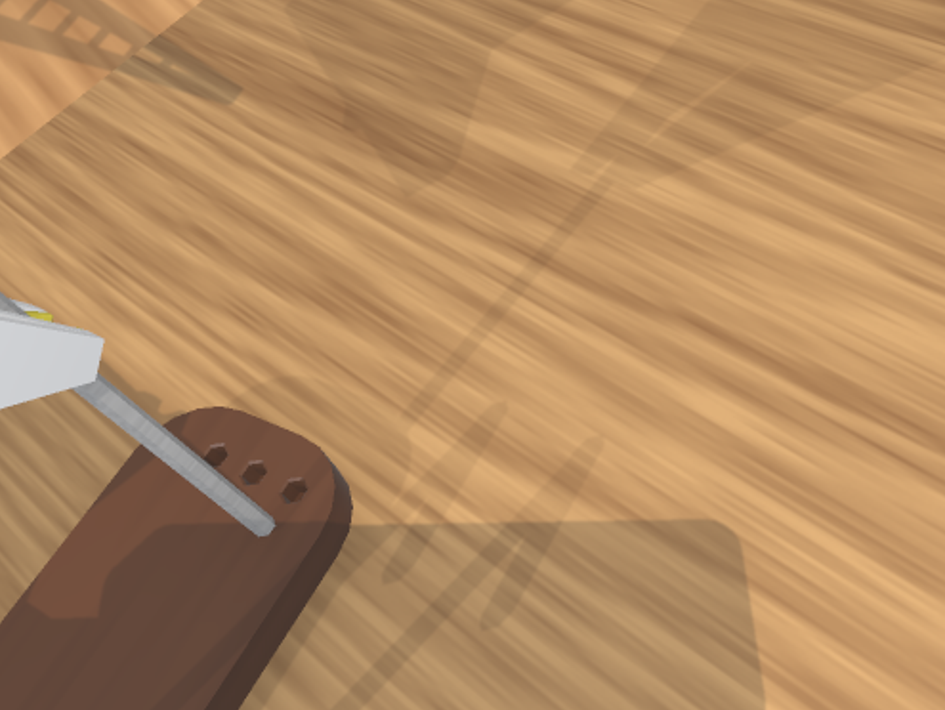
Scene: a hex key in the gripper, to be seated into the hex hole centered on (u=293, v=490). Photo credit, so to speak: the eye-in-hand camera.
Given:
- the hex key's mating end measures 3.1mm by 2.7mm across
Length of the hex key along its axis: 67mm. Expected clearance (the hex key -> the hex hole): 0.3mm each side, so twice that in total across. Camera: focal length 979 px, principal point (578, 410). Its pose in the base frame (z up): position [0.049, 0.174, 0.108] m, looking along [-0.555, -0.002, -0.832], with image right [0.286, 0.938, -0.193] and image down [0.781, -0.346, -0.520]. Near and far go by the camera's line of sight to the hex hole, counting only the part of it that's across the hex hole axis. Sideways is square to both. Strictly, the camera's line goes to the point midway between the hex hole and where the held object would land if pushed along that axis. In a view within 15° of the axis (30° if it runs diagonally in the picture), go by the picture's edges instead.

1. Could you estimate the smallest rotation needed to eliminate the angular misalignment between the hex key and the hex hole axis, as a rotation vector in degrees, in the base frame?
[-9, 9, 0]
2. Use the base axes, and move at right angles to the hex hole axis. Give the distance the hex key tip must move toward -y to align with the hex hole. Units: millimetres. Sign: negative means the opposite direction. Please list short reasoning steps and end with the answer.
Move toward the bottom of the picture ≈ -6.0 mm, along [0.50, -0.87, 0.00]
Move away from the viewer ≈ 1.9 mm, along [-0.87, -0.50, 0.00]
y: -6.0 × -0.87 + 1.9 × -0.5 = 4.3 mm
Answer: -4.3
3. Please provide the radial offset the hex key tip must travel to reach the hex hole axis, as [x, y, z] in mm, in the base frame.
[-4.6, 4.3, 0.0]
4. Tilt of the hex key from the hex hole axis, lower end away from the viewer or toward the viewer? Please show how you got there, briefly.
Lower end at (266, 527)
30 mm back along its center line: (106, 398)
If it were straight, that would be at (141, 412)
The difference has a component of 38.9 px away from the viewer
At about 6.32 px/mm, that's 38.9 / 6.32 = 6.2 mm
Its rear end leans asin(6.2 / 30) = 12° that way, so its lower end points toward the viewer
Answer: toward
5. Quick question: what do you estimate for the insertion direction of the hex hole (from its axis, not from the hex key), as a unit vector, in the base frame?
[0.00, 0.00, -1.00]
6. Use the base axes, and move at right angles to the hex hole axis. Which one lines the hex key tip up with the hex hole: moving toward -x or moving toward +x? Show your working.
Move toward the bottom of the picture ≈ -6.0 mm, along [0.50, -0.87, 0.00]
Move away from the viewer ≈ 1.9 mm, along [-0.87, -0.50, 0.00]
x: -6.0 × 0.5 + 1.9 × -0.87 = -4.7 mm
Answer: -x
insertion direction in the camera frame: [0.19, 0.52, 0.83]
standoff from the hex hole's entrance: 0.4 mm
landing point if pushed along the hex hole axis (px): (268, 529)
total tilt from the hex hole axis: 12°
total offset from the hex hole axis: 6.2 mm
